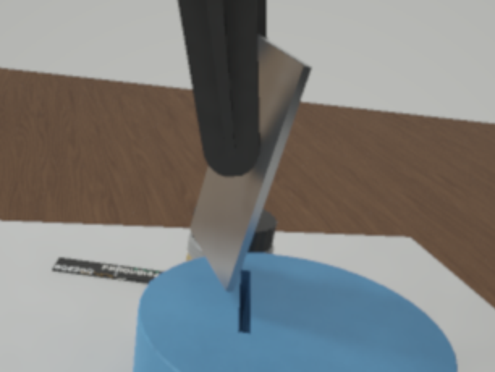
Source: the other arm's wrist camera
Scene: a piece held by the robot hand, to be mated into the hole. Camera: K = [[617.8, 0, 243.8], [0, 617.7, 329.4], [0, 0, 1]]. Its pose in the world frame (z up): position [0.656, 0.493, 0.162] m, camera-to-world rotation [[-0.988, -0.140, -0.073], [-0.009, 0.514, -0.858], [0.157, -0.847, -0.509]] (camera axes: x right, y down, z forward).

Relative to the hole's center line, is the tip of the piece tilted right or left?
left
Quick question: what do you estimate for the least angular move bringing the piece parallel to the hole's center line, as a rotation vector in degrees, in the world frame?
[0, 9, 0]
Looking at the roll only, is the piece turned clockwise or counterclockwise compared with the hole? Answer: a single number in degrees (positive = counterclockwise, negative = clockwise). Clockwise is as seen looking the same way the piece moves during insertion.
21
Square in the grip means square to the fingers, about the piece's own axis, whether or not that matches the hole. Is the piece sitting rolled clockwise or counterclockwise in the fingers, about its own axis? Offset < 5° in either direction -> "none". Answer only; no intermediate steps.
counterclockwise
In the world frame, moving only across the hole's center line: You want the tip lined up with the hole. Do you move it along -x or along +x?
-x
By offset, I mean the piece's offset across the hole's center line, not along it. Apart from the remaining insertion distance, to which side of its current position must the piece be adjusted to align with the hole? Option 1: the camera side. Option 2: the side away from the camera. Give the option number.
1
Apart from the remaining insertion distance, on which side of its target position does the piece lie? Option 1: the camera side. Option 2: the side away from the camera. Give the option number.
2
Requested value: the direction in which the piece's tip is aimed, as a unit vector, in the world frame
[0.15, 0.00, -0.99]
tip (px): (209, 258)
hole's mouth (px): (245, 298)
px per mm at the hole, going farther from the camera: 1.2
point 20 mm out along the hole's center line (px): (253, 251)
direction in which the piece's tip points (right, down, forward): [-0.31, 0.82, 0.49]
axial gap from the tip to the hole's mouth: 0.0083 m
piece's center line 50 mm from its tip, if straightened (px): (228, 130)
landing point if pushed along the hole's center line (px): (207, 277)
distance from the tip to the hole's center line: 0.0204 m
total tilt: 9°
